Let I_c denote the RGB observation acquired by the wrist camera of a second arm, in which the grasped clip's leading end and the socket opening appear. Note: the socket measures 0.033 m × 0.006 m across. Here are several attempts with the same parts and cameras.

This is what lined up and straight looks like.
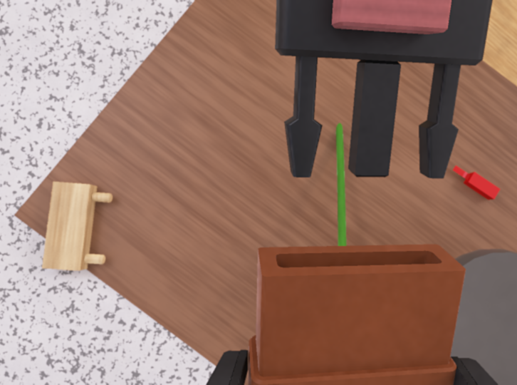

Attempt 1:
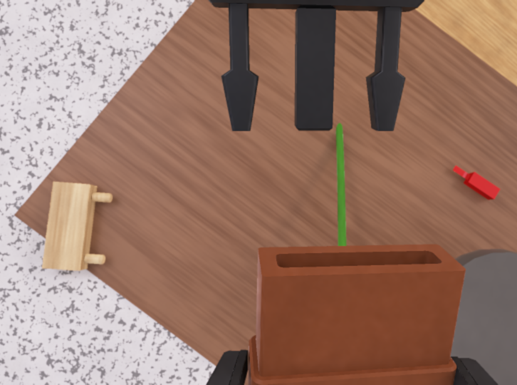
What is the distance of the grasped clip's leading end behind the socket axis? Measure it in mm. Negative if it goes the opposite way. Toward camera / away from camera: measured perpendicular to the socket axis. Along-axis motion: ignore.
-2
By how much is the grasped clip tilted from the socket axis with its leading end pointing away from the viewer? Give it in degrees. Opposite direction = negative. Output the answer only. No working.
-1
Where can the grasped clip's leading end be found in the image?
(312, 129)
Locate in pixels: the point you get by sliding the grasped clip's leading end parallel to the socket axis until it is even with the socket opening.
(305, 257)
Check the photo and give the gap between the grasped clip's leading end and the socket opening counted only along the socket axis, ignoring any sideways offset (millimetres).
25 mm

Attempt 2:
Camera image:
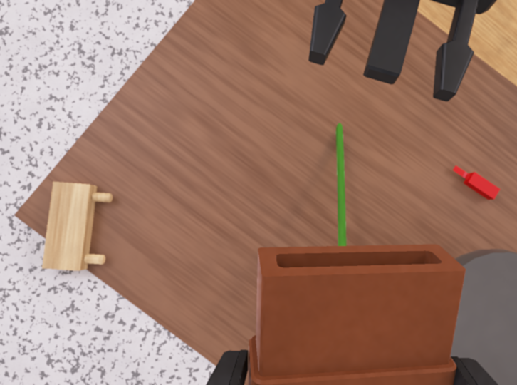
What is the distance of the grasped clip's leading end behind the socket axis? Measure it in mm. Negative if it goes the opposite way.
8
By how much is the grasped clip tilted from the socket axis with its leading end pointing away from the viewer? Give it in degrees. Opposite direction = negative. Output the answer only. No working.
-27
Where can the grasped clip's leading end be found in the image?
(380, 76)
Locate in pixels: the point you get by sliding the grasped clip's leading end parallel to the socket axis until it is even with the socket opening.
(363, 243)
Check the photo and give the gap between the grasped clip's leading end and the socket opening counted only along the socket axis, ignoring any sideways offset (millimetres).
35 mm
